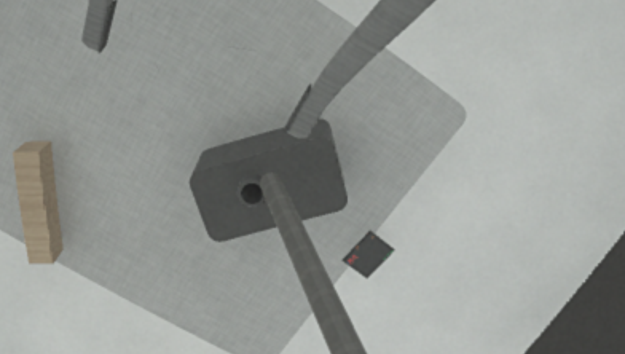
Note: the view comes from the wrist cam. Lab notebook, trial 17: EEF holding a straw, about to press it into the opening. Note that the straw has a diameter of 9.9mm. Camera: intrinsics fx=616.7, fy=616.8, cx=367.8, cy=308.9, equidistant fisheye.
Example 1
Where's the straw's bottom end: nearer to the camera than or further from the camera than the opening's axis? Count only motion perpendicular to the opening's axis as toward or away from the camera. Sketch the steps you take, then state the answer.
Tip at (270, 182), opening at (252, 193)
Gap along the axis ≈ 10.8 mm
Pushed straight in, it lands at (271, 174)
Its miss has a component of 21.7 px nearer to the camera
Scale that way ≈ 1.98 px/mm
Offset = 21.7 / 1.98 = 11.0 mm
Answer: Nearer

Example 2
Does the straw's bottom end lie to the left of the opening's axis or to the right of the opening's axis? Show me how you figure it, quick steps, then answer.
Tip at (270, 182), opening at (252, 193)
Gap along the axis ≈ 10.8 mm
Pushed straight in, it lands at (271, 174)
Its miss has a component of 16.5 px to the right
Scale that way ≈ 2.12 px/mm
Offset = 16.5 / 2.12 = 7.8 mm
Answer: Right

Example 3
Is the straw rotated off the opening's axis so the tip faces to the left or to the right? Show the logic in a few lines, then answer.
Tip at (270, 182)
50 mm back along its center line: (295, 236)
If it were straight, that would be at (265, 229)
The difference has a component of 30.3 px to the right
At about 2.61 px/mm, that's 30.3 / 2.61 = 11.6 mm
Its back end leans asin(11.6 / 50) = 13° that way, so its tip points to the left
Answer: Left

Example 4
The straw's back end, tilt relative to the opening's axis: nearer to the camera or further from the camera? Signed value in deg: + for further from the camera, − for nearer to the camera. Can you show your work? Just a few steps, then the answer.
Tip at (270, 182)
50 mm back along its center line: (295, 236)
If it were straight, that would be at (265, 229)
The difference has a component of 5.1 px further from the camera
At about 2.37 px/mm, that's 5.1 / 2.37 = 2.2 mm
Its back end leans asin(2.2 / 50) = 3° that way, so its tip points nearer to the camera
Answer: 3
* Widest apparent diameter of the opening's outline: 23 px
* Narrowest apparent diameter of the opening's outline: 21 px
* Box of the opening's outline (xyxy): [240, 183, 263, 204]
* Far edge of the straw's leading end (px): (269, 192)
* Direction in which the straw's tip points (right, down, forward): [-0.32, -0.58, 0.75]
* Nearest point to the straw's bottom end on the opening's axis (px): (250, 202)
